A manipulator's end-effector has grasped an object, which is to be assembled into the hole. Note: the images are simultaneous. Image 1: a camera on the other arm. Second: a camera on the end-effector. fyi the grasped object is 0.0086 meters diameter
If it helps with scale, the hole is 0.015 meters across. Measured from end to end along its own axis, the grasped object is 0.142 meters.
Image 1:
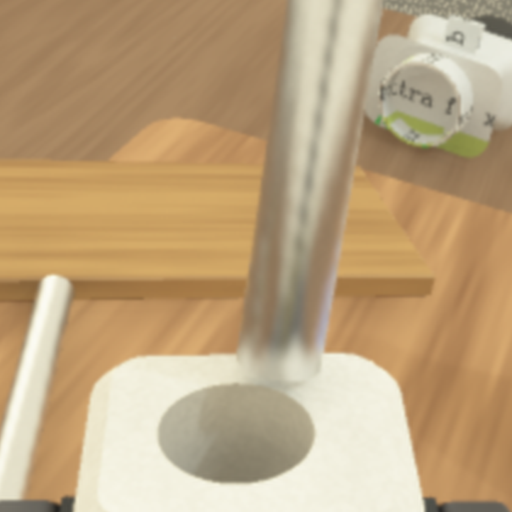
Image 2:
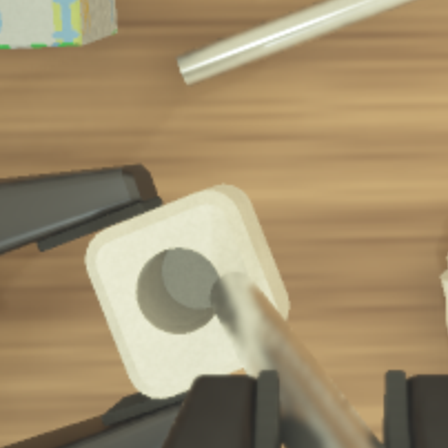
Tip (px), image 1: (278, 361)
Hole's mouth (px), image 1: (236, 431)
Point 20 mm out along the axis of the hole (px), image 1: (234, 249)
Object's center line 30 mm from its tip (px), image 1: (324, 68)
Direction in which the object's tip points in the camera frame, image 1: [-0.13, 0.93, 0.35]
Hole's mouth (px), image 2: (178, 291)
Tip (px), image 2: (234, 296)
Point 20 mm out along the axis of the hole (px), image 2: (161, 307)
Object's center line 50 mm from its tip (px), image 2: (284, 373)
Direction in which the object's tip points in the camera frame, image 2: [-0.20, -0.06, 0.98]
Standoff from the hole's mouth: 2 mm
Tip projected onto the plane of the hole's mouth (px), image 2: (235, 295)
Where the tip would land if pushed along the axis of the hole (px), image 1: (278, 374)

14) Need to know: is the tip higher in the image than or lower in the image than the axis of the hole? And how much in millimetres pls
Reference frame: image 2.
Lower, 1 mm

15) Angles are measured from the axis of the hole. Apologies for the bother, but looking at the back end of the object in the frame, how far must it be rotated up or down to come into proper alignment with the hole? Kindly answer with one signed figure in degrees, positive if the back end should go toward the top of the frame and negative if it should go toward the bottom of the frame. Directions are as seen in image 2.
+3.7°

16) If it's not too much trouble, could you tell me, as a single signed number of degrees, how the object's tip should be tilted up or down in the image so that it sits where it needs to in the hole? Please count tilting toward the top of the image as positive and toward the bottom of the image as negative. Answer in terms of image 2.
-3.7°

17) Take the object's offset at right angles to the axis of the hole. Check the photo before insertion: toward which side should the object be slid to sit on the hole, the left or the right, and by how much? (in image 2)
The left, 10 mm

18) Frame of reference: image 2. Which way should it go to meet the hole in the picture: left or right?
Left

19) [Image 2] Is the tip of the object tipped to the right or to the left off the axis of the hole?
Left

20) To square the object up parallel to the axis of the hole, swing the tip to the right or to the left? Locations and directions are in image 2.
Right
